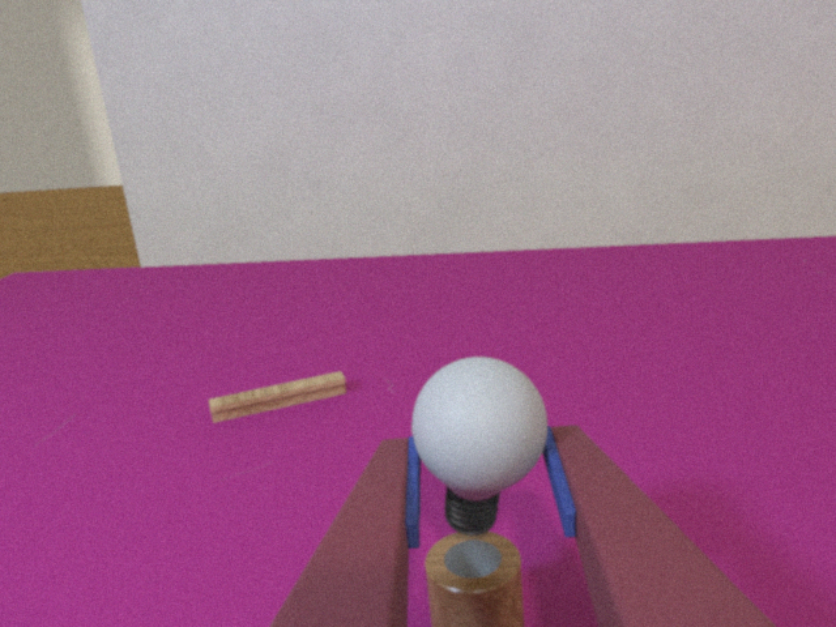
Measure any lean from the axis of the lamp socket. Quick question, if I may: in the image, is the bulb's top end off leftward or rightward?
It is off 7° rightward.

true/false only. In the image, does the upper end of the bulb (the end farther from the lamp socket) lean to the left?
false

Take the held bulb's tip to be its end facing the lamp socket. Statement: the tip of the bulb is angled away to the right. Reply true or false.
false

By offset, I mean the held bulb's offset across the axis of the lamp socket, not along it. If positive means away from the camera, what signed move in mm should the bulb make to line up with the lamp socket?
-5.4 mm

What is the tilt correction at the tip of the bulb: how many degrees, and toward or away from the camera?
15° toward the camera

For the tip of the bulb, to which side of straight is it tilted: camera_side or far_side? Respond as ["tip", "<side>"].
["tip", "far_side"]
